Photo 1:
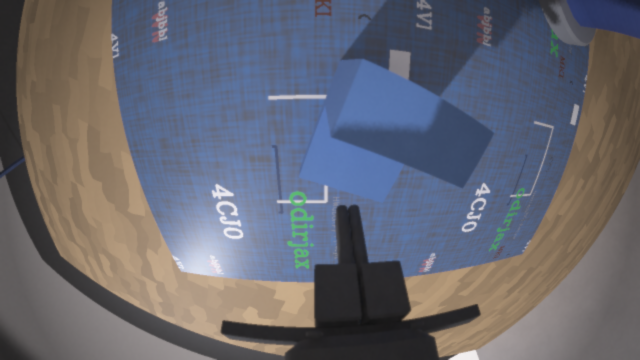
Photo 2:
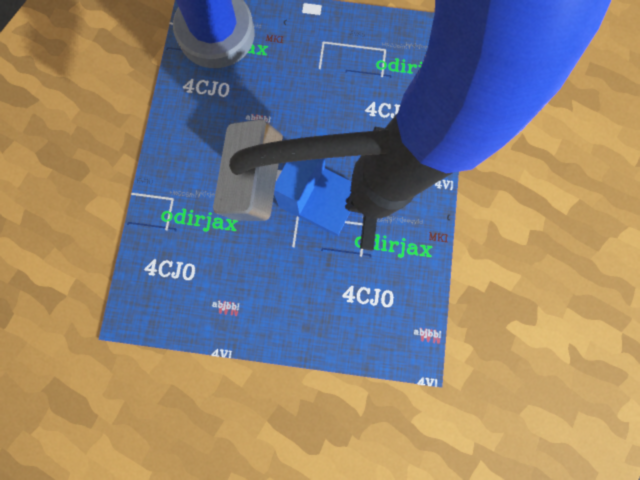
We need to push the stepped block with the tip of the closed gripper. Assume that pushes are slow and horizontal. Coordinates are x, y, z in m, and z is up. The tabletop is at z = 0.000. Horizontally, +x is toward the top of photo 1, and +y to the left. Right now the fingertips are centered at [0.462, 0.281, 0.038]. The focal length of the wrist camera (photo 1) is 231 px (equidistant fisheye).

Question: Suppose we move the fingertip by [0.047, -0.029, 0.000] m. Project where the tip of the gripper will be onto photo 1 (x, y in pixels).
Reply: [413, 132]

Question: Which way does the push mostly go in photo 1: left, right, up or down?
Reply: up

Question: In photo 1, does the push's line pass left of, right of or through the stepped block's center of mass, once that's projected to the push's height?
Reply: Right of it

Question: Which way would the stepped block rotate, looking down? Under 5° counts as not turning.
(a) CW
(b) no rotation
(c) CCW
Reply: c

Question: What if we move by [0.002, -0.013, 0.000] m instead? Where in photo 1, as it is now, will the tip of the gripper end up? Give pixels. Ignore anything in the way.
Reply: [370, 212]

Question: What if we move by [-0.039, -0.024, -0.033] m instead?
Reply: [369, 228]
